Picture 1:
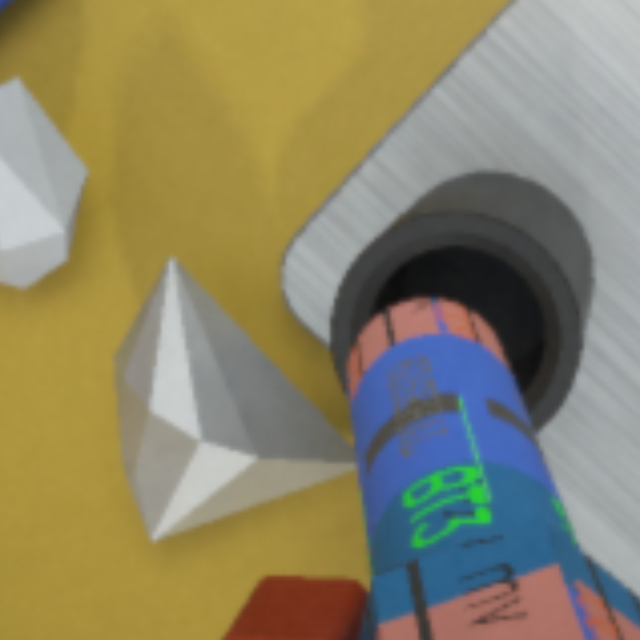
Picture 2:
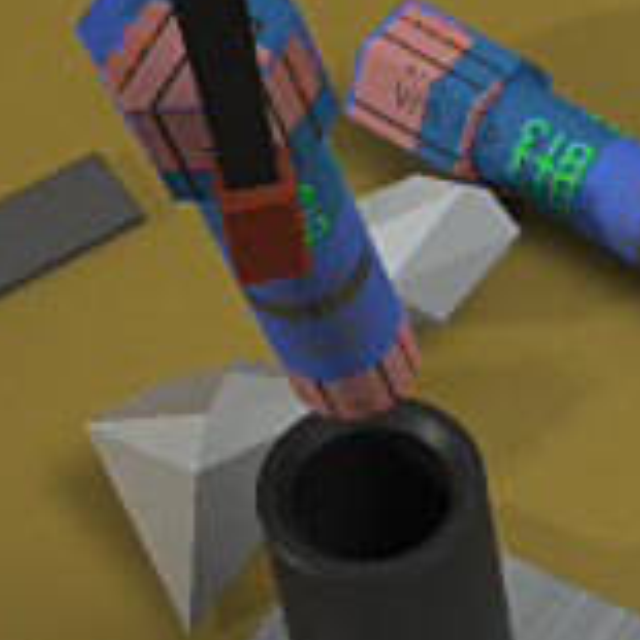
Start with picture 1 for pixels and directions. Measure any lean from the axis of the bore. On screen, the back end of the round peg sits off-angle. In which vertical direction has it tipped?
Down

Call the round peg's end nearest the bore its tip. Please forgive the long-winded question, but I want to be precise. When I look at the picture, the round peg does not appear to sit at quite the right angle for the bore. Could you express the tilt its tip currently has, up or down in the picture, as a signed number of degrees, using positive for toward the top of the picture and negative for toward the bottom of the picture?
+7°

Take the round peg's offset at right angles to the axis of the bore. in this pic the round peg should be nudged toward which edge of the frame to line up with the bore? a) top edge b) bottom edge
b

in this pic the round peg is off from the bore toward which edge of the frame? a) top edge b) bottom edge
a

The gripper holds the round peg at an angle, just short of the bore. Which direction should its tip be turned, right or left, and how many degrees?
Right, 11 degrees

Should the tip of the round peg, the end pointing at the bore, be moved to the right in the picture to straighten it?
Yes
